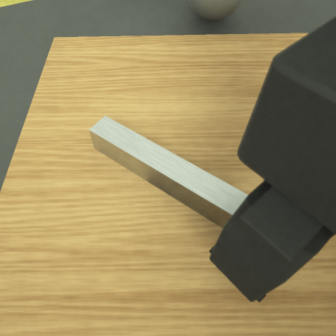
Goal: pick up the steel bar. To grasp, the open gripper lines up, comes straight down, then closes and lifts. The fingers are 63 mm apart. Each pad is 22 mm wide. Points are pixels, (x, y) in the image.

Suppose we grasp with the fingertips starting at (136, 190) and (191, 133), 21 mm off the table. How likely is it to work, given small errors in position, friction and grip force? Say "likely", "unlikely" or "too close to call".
too close to call
